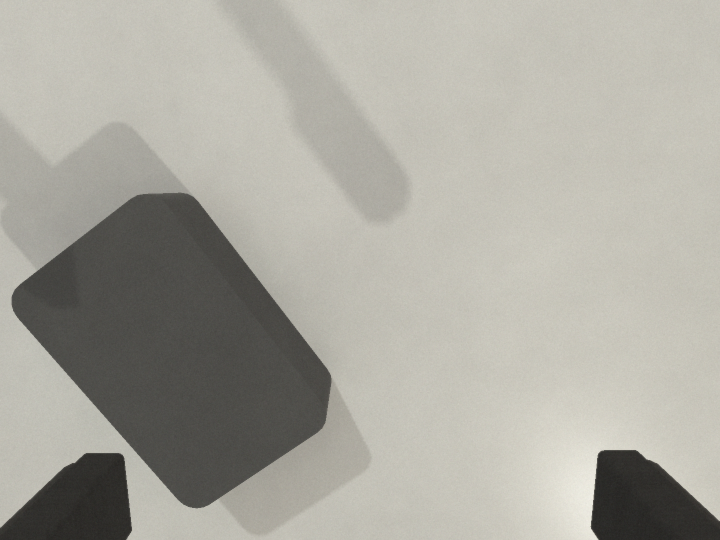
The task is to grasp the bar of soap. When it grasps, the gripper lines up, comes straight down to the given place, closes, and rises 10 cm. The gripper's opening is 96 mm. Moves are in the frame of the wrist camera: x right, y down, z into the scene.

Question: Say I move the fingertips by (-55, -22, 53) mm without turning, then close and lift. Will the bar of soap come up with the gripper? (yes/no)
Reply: yes

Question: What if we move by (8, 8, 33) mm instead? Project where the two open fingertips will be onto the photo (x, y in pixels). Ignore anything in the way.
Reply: (215, 462) and (559, 460)

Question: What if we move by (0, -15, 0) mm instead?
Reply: (129, 419) and (592, 417)
